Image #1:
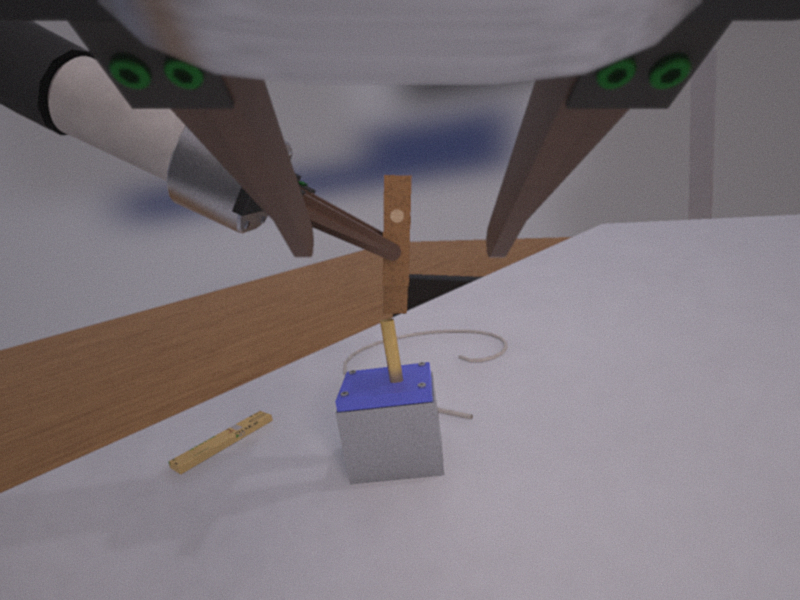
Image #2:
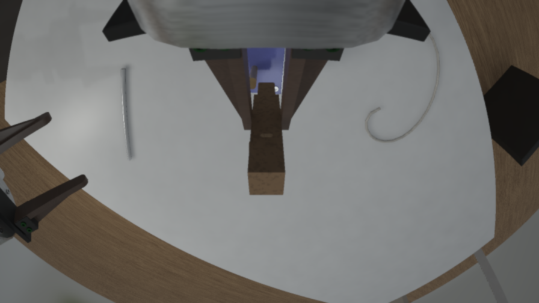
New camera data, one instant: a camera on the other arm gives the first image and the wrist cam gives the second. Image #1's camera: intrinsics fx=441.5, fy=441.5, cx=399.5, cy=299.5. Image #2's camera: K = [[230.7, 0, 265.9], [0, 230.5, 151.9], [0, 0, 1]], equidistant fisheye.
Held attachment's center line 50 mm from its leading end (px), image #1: (396, 234)
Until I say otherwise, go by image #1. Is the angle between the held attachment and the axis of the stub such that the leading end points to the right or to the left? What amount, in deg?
Left, 10°
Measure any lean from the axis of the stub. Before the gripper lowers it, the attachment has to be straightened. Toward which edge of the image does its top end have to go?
Left
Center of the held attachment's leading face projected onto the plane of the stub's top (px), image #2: (266, 90)
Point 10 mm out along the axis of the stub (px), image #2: (251, 87)
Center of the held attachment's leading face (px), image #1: (395, 311)
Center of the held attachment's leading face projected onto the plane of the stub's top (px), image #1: (395, 314)
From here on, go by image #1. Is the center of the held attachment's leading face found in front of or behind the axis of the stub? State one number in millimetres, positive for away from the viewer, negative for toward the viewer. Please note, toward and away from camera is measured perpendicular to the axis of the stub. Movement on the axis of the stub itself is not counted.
10.0
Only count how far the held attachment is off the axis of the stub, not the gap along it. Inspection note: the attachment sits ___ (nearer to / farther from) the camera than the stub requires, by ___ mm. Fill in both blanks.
Farther from, 10.0 mm
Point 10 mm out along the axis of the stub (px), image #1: (384, 305)
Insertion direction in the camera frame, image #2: [-0.01, -0.56, 0.83]
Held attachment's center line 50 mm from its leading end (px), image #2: (266, 134)
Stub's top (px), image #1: (386, 320)
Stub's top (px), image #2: (252, 83)
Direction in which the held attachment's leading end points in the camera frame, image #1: [-0.02, 0.96, 0.26]
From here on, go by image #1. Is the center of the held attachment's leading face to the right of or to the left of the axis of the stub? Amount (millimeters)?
Right, 6.1 mm
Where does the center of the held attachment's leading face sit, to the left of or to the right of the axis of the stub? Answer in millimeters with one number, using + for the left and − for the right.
-6.1
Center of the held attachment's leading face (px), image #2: (266, 91)
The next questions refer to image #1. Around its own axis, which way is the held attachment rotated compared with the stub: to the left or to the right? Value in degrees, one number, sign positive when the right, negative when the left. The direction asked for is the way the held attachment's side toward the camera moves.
3
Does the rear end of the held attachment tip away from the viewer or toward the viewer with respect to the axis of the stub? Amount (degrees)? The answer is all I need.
Toward, 1°
